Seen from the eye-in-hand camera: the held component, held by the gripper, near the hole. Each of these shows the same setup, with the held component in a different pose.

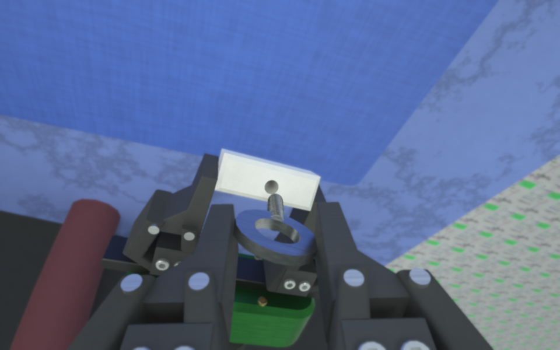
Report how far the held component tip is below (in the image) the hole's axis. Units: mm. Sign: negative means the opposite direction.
+1.9

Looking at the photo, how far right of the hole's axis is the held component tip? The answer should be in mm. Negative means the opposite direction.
-1.5

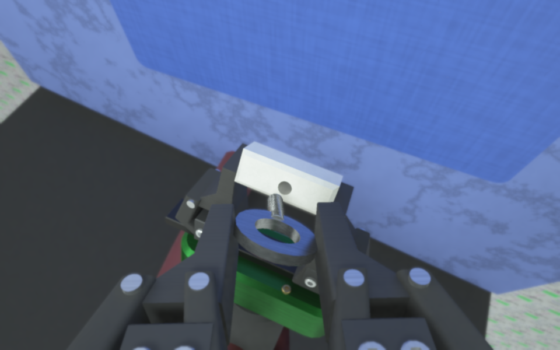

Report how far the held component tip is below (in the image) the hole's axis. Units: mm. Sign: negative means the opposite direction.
0.0

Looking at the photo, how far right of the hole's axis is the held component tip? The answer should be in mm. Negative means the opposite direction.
-0.1

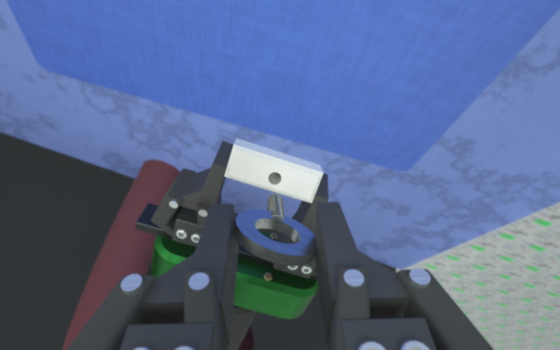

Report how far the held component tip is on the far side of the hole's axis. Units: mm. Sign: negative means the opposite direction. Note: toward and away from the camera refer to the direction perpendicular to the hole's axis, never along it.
0.0

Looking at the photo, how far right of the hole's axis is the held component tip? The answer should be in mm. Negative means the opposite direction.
0.0

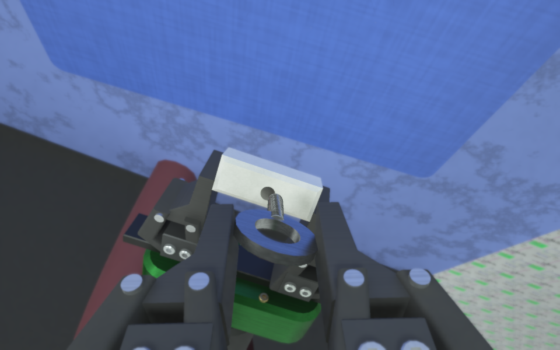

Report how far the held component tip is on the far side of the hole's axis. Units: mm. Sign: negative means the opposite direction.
-1.4

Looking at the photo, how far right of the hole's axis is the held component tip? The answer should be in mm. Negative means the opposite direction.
+3.5
